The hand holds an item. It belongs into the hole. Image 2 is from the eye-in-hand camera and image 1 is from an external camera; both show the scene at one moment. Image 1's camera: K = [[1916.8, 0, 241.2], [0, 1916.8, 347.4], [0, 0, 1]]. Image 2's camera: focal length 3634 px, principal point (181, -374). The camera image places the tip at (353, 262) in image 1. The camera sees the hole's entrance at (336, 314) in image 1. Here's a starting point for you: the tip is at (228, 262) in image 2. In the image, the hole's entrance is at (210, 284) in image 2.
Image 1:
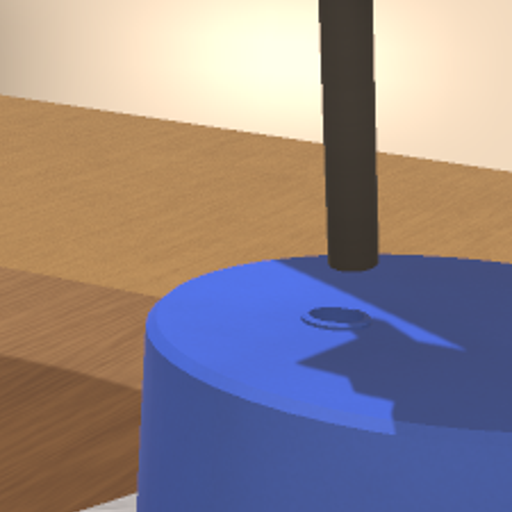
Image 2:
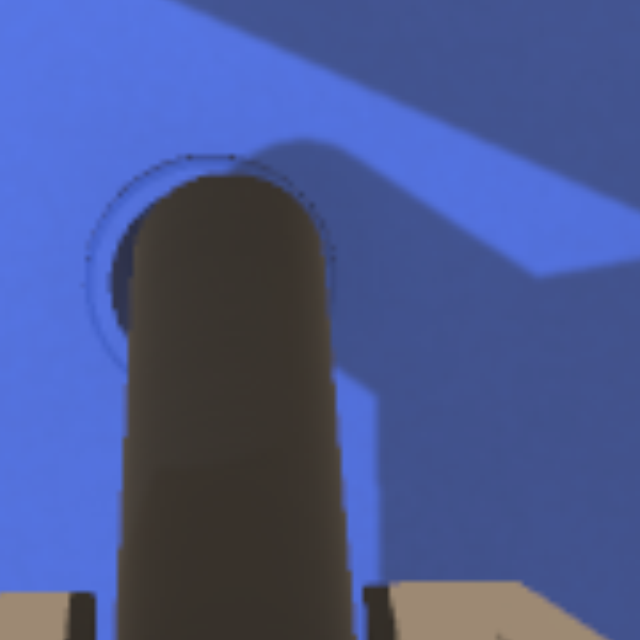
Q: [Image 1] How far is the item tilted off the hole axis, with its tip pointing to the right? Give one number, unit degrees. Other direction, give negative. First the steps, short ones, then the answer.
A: Tip at (353, 262)
30 mm back along its center line: (348, 91)
If it were straight, that would be at (368, 84)
The difference has a component of 19.0 px to the left
At about 6.18 px/mm, that's 19.0 / 6.18 = 3.1 mm
Its back end leans asin(3.1 / 30) = 6° that way, so its tip points to the right
=> 6
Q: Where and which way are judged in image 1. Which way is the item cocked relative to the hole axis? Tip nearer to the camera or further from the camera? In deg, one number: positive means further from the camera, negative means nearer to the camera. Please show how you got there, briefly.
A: If it were straight, the item would be seen about 76° from end-on
It's seen about 67° from end-on
Its back end leans 76 - 67 = 9° nearer to the camera, so its tip points further from the camera
=> 9
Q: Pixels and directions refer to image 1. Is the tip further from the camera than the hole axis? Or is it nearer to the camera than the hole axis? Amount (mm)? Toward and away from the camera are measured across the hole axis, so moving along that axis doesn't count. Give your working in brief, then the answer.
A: Tip at (353, 262), hole at (336, 314)
Gap along the axis ≈ 8.9 mm
Pushed straight in, it lands at (349, 312)
Its miss has a component of 3.1 px further from the camera
Scale that way ≈ 1.59 px/mm
Offset = 3.1 / 1.59 = 1.9 mm
=> further, 1.9 mm
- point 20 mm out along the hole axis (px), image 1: (346, 198)
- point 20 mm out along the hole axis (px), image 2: (211, 380)
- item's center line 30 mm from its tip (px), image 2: (233, 577)
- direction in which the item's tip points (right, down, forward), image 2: [0.01, -0.21, 0.98]
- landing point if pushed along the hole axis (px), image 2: (226, 226)
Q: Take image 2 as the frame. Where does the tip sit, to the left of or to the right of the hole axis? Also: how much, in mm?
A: right, 0.8 mm
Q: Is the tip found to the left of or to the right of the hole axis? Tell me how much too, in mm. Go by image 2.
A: right, 0.8 mm
